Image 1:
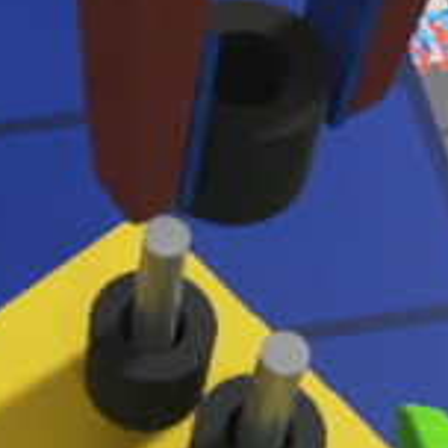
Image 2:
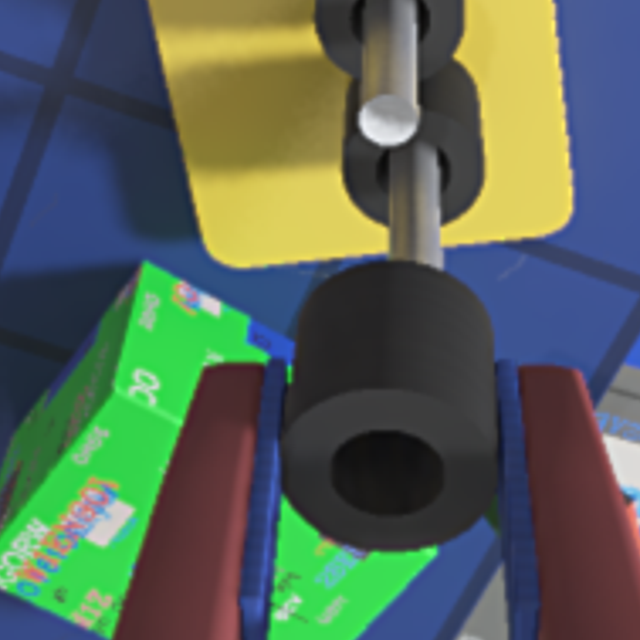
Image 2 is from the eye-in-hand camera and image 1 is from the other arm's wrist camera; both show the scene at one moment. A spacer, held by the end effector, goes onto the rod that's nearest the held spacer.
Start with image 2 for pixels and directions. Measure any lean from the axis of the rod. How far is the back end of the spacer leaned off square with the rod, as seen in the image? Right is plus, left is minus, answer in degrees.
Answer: -2°
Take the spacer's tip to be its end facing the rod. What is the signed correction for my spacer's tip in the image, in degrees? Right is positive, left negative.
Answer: -2°
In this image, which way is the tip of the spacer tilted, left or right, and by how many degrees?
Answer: Right, 2 degrees
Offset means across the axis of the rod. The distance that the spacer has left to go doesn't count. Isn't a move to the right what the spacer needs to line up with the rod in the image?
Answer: No
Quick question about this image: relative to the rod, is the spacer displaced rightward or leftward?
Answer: It's displaced rightward.
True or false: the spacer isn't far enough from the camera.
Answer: False
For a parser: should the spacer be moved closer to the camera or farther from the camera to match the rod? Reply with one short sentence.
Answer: It should be moved closer to the camera.
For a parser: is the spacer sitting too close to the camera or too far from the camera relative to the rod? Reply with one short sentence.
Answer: It is too far from the camera.
